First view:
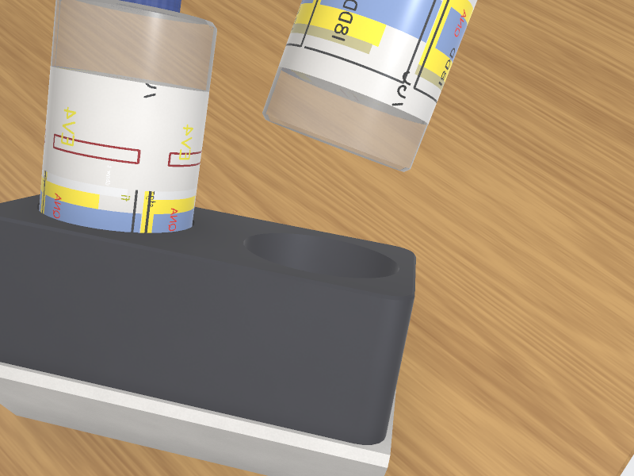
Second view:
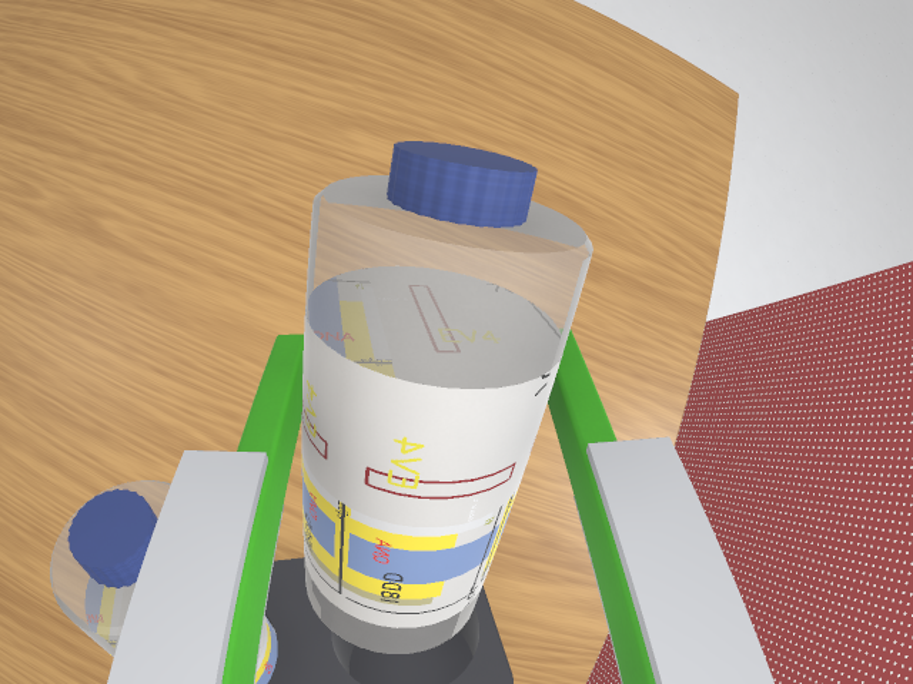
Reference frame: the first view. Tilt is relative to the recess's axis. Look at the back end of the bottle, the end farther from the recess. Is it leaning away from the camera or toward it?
Away
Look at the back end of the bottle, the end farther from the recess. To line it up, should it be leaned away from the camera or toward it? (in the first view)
Toward it
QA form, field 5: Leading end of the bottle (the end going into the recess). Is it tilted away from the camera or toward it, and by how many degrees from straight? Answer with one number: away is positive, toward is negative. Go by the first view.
-3.3°
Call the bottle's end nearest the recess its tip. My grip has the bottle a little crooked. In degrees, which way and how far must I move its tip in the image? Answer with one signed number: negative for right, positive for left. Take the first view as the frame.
-10.9°
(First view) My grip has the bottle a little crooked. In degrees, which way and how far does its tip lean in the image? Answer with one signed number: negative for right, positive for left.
10.9°
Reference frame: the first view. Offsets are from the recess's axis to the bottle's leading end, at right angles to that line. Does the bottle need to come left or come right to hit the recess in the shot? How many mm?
Right, 2 mm
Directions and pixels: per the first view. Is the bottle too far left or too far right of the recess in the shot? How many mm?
Left, 2 mm
